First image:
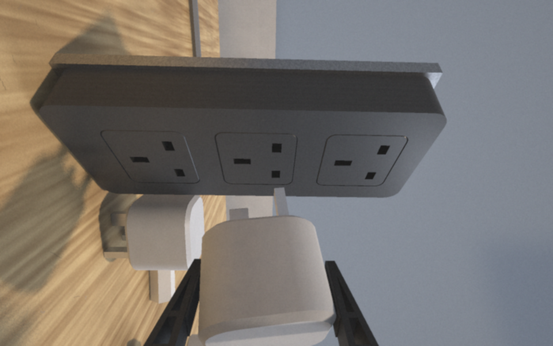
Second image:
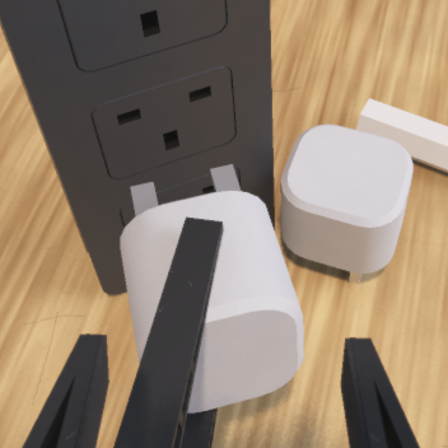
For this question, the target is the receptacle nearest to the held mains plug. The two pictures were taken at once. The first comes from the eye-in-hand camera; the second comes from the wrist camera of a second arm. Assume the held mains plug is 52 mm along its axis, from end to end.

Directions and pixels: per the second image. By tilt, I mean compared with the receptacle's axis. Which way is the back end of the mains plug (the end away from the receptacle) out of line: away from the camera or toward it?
Toward it

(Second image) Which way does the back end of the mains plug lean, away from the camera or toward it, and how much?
Toward the camera, 8 degrees.

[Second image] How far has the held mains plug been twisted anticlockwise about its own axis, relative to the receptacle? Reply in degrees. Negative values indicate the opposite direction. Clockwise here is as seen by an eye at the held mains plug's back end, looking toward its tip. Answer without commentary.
-1

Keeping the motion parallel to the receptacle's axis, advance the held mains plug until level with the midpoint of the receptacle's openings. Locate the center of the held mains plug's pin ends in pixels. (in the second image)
[155, 127]

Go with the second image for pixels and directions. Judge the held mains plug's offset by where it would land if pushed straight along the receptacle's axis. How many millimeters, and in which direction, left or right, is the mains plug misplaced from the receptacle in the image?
3.9 mm, left

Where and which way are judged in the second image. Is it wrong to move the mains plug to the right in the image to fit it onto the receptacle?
No

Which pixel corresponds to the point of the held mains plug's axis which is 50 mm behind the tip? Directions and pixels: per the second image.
[224, 356]

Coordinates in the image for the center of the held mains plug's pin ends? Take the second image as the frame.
[186, 201]

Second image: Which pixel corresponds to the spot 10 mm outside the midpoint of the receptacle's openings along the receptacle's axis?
[179, 149]

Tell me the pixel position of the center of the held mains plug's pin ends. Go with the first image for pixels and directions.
[256, 209]

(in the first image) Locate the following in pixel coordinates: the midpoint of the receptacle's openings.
[257, 161]

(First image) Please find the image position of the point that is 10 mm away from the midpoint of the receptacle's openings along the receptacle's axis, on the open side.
[256, 178]

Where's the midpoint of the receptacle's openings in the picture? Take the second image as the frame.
[168, 125]

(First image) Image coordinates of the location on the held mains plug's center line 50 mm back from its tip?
[268, 334]

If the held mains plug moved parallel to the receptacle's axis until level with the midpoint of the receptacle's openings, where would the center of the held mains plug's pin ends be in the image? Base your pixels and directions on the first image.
[258, 156]

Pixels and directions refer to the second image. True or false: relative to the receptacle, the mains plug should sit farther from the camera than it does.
True

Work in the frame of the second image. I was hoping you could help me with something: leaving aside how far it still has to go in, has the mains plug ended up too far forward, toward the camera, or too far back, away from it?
forward

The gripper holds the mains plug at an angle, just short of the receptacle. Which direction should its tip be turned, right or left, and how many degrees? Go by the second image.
Left, 6 degrees

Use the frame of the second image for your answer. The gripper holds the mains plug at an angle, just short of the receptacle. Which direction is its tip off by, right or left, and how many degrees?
Right, 6 degrees
